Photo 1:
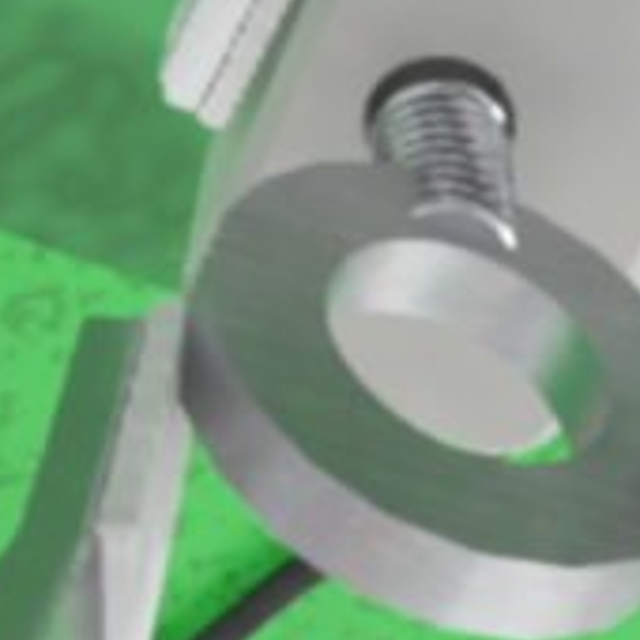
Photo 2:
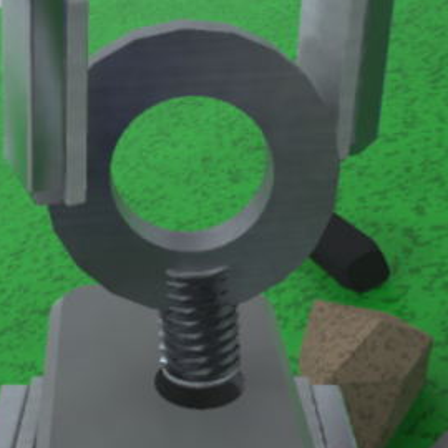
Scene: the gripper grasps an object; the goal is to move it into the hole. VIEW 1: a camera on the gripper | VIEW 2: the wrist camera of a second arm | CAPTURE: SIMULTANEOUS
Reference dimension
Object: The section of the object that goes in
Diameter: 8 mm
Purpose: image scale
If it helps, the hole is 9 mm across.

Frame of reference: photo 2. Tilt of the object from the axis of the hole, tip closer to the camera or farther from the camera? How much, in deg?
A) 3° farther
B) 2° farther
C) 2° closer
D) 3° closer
D

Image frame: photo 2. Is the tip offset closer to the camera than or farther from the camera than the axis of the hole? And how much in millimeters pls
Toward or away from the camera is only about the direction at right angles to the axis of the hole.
0.3 mm closer

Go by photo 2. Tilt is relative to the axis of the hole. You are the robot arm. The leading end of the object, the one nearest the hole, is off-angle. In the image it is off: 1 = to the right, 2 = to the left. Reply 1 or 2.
1

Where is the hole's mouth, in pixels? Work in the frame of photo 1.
[439, 125]

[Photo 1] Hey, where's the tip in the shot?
[439, 134]

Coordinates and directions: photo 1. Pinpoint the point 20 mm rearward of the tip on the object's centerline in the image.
[449, 370]

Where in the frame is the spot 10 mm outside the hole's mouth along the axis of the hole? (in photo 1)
[438, 219]

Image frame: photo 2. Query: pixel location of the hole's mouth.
[199, 381]

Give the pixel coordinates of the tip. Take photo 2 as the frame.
[201, 368]

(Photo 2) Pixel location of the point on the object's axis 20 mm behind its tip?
[190, 175]

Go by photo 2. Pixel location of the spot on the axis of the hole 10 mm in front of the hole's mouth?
[200, 291]

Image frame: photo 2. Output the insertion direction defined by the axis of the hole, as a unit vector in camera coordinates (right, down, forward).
[0.00, 0.95, 0.31]

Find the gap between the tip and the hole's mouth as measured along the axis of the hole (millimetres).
1.7

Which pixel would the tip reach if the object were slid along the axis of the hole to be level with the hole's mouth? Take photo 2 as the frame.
[201, 383]

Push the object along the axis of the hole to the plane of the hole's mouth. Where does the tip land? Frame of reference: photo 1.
[439, 119]
